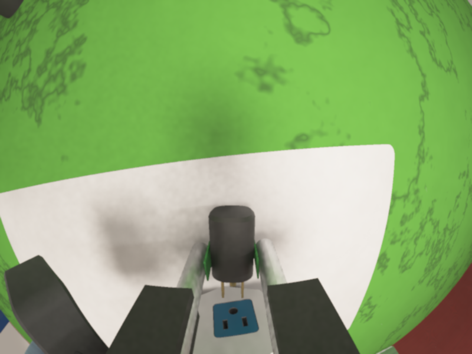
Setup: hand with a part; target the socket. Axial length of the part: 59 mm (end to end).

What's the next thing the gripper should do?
Tilt the part's back end 8° left and 3° closer to the camera, pivoting on its tip. Turn it 6° counterclockwise, as seen from its back end. Shift the part 3.3 mm left and 15.0 mm closer to the camera. Then guide it straight in.
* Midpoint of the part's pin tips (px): [232, 290]
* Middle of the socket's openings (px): [234, 317]
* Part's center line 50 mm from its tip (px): [232, 225]
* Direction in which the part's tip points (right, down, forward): [0.00, 0.99, 0.16]
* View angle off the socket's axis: 36°
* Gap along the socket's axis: 11.8 mm
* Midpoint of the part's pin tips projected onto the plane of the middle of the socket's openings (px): [235, 301]
